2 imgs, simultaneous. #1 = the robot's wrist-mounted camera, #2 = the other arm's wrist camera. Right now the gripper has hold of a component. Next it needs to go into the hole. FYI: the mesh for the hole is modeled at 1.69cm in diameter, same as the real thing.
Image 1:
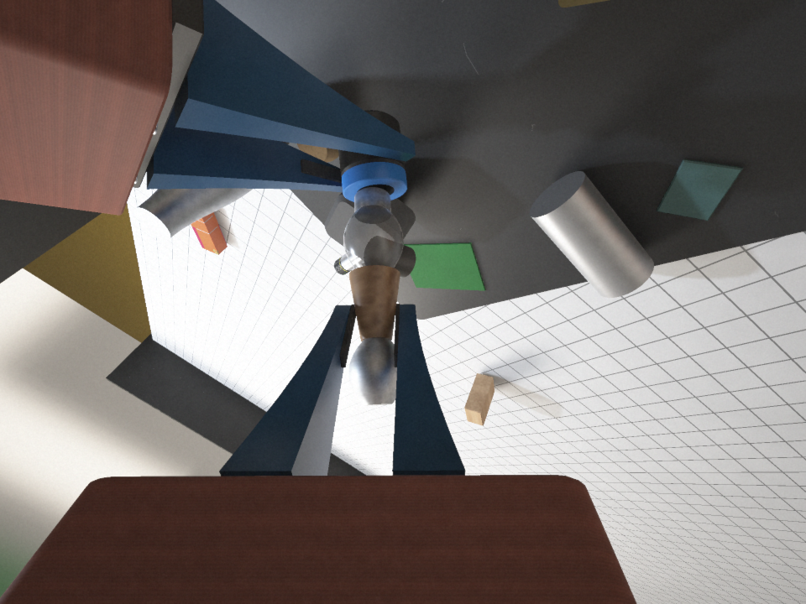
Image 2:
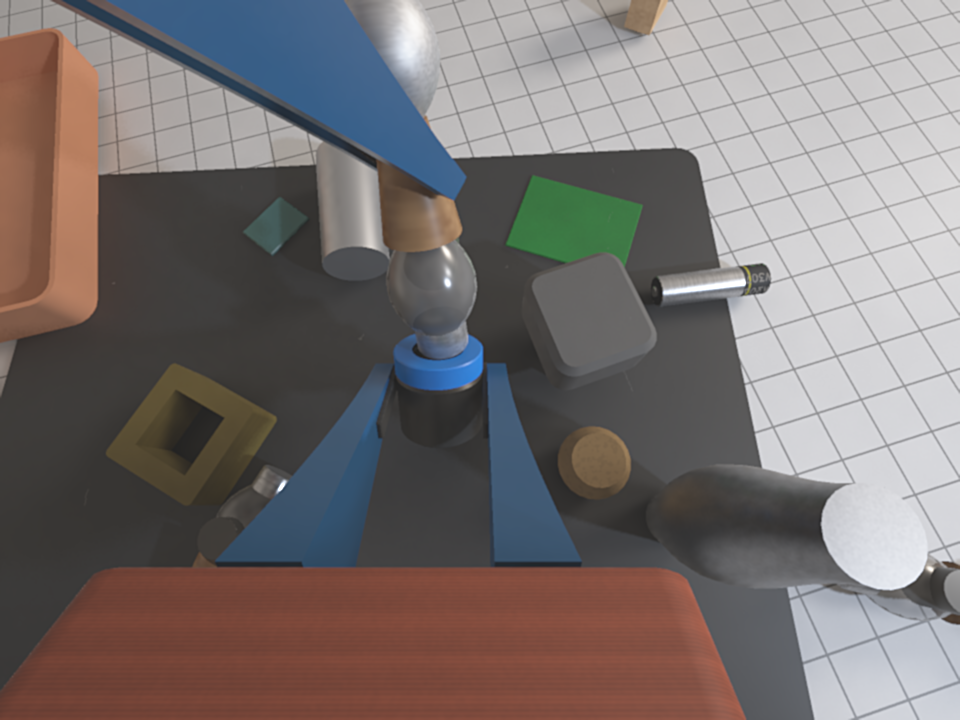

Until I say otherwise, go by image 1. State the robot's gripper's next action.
Swing the component's back end 4° right and 12° farther from the camera, pivoting on its tip. Shift the component 1.6 mm right and 1.0 mm closer to the camera. Then slide it straight in.
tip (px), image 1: (372, 197)
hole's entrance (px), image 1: (375, 192)
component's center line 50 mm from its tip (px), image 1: (375, 304)
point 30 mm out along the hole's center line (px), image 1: (383, 258)
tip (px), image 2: (443, 344)
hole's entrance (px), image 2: (438, 348)
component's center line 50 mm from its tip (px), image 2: (413, 186)
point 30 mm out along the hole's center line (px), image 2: (434, 256)
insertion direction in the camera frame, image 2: [0.00, 0.88, 0.47]
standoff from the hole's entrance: 1.7 mm
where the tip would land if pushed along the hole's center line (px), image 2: (443, 349)
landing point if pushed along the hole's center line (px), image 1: (372, 193)
